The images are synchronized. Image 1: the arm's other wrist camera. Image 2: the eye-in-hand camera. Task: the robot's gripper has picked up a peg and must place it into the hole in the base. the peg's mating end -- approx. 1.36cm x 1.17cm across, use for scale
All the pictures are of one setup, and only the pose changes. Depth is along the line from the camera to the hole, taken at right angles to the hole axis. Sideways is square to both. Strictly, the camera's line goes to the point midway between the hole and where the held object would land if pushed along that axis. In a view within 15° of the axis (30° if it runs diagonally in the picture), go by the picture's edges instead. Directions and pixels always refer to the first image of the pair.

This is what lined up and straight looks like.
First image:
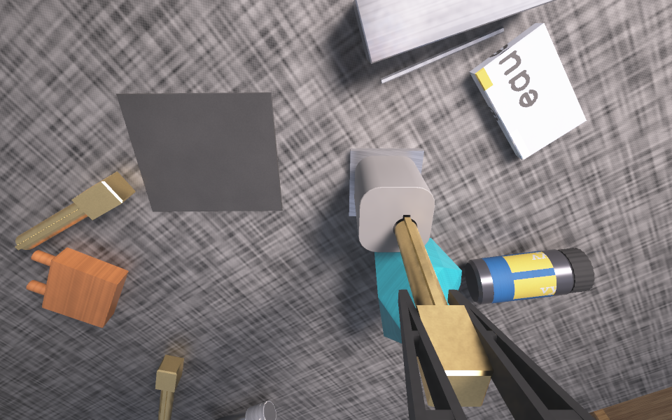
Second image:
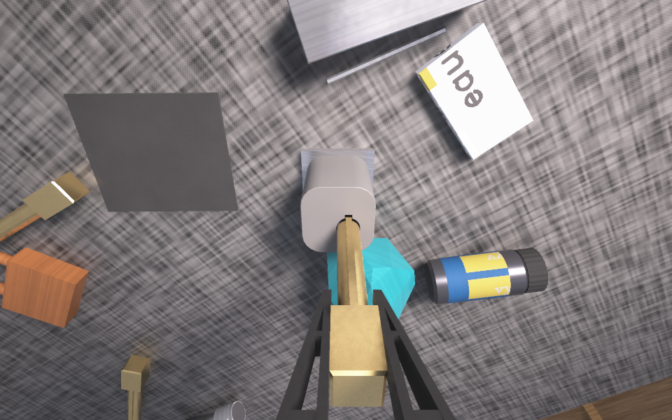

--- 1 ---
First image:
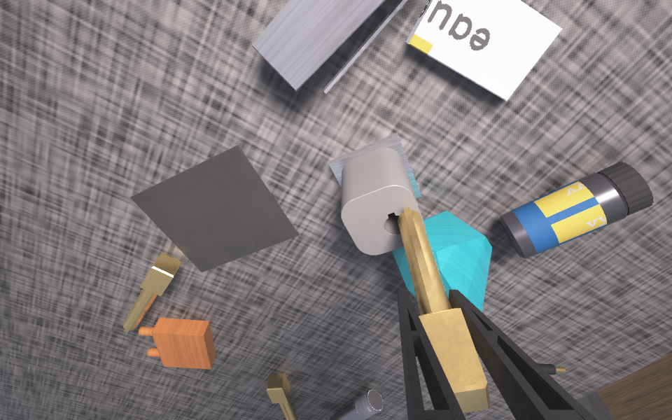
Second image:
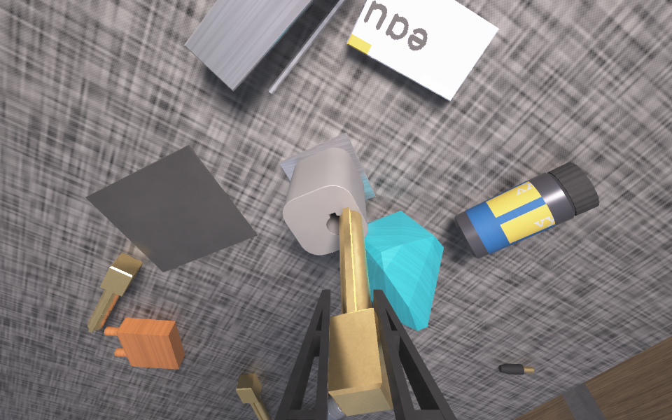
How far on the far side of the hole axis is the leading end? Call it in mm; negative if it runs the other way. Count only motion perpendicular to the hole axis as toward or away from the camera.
-3
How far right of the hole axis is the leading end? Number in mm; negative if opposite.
7
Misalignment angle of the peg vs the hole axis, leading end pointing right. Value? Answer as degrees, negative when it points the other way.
-1
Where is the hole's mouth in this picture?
(395, 225)
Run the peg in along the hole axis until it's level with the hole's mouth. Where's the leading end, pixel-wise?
(408, 217)
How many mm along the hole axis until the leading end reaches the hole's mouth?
0 mm

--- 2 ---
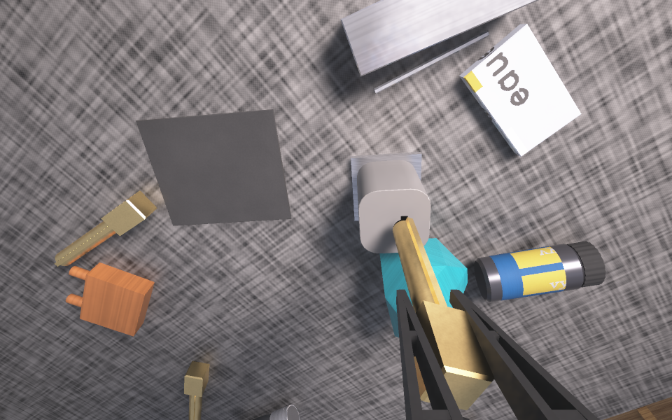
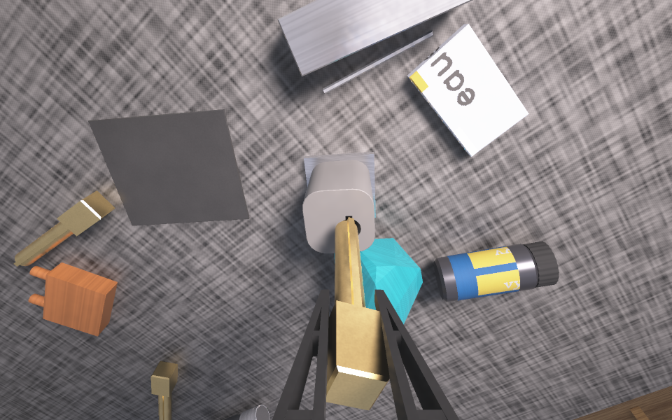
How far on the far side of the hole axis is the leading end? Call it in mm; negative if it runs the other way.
-5
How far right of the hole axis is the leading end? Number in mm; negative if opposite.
0
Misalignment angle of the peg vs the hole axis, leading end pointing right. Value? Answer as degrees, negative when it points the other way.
-2
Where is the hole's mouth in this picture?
(404, 229)
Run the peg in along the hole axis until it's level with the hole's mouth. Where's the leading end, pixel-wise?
(401, 222)
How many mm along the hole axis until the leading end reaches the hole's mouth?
8 mm

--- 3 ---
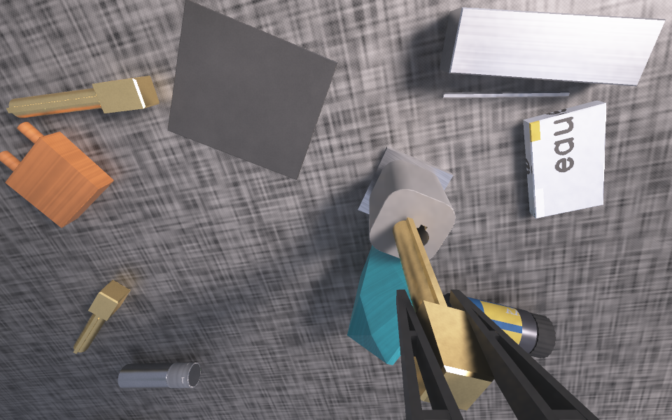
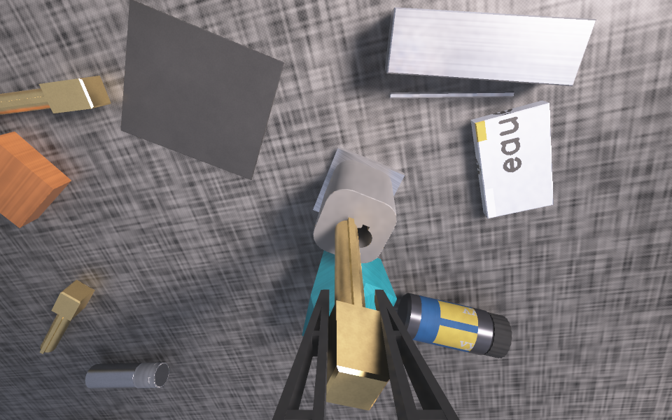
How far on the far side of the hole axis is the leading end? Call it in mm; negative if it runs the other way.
-7
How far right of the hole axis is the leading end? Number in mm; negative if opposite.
-6
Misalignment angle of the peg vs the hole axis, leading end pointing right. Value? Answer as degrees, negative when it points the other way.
-5
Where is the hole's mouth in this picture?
(416, 238)
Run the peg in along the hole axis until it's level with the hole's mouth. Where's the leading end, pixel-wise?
(403, 228)
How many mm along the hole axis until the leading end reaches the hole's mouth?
1 mm

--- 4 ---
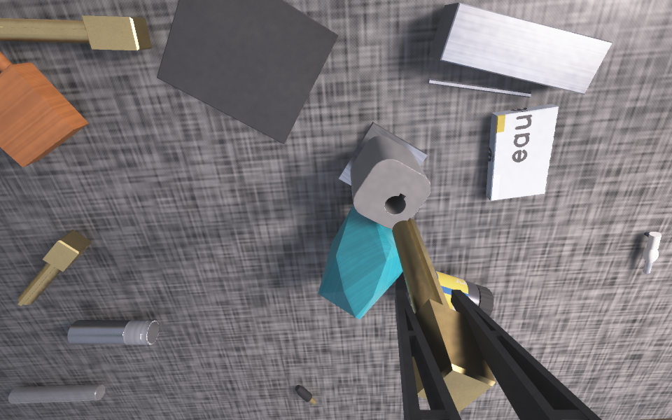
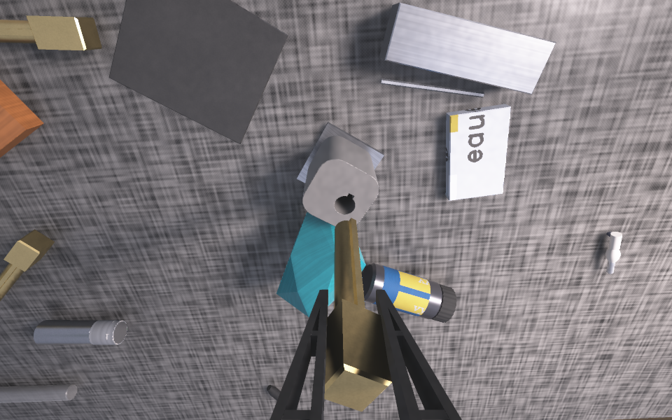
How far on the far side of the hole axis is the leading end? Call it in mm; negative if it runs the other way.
0
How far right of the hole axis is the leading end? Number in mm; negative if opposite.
0
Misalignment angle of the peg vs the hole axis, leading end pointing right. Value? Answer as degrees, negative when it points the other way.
0
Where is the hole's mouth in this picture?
(395, 205)
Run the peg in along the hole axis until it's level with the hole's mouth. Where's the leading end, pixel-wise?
(395, 205)
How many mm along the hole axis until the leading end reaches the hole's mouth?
27 mm

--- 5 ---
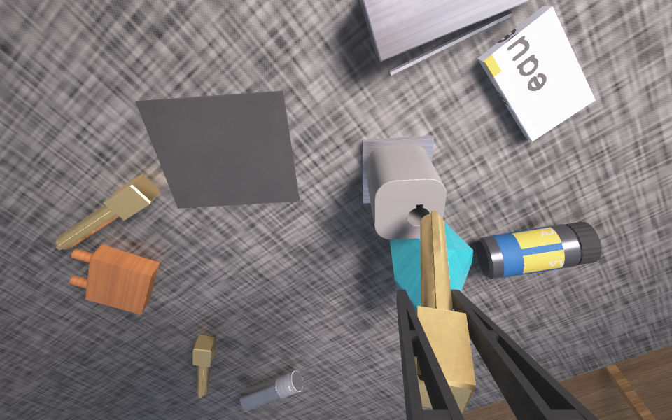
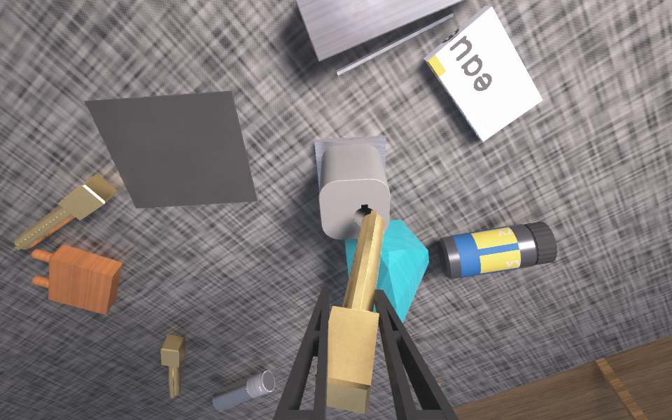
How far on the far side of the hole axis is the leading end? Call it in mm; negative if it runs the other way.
-4
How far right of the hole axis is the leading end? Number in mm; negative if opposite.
6
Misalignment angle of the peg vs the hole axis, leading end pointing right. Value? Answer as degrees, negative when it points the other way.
11
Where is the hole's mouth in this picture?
(418, 216)
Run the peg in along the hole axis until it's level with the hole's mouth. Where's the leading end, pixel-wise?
(426, 207)
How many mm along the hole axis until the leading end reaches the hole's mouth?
14 mm
